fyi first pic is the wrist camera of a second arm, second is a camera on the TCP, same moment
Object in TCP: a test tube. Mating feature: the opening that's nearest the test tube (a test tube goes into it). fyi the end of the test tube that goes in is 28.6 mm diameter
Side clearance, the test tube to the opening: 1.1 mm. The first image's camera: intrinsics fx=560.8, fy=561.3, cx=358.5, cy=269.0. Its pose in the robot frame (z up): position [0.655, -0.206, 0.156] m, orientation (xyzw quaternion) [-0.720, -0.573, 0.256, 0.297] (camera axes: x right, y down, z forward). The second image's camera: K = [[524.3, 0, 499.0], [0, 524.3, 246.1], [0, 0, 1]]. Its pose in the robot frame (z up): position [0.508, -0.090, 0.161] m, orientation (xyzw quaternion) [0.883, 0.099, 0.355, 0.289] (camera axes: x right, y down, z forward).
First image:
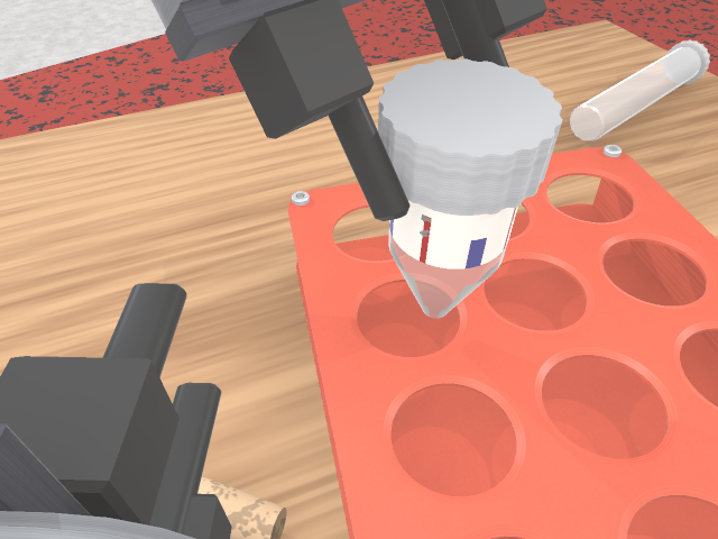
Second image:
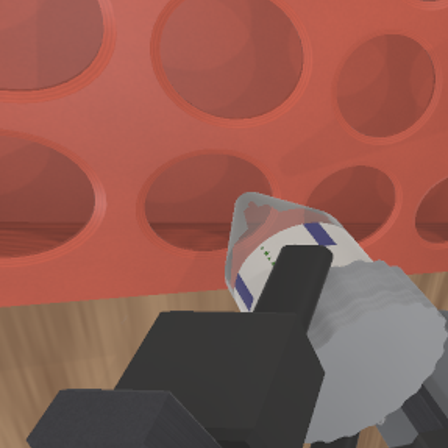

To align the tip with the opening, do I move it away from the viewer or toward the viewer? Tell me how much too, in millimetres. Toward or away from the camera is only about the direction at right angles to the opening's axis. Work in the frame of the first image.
3.7 mm away

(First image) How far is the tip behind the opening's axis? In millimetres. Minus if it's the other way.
-3.7

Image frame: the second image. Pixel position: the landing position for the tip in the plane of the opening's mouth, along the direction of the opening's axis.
x=241, y=189

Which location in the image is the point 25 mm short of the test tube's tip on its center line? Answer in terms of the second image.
x=288, y=258

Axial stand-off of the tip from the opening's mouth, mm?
7.1 mm

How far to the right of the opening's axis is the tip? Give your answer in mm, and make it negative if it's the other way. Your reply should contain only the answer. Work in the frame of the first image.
7.5

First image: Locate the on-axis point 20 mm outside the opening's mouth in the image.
x=410, y=264

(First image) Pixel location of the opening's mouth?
x=408, y=313

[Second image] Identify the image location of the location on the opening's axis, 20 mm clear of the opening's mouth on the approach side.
x=235, y=251

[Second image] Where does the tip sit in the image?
x=249, y=203

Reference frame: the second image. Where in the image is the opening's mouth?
x=214, y=207

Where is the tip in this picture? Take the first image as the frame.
x=434, y=308

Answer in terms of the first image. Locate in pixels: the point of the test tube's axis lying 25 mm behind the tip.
x=445, y=245

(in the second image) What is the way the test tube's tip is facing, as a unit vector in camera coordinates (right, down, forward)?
[-0.63, -0.56, 0.54]

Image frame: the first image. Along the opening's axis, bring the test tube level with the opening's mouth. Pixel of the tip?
x=433, y=324

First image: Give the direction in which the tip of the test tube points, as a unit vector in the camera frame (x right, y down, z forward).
[-0.01, 0.68, 0.74]

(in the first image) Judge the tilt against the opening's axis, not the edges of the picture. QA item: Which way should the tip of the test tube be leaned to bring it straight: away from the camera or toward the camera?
The tip should be leaned 3° toward the camera.

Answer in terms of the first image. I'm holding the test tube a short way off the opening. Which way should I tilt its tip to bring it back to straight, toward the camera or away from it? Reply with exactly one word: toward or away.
toward

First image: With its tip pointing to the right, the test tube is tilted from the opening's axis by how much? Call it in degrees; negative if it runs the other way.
-2

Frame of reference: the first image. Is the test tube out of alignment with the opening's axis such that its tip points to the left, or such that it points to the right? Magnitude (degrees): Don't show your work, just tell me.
2 degrees left
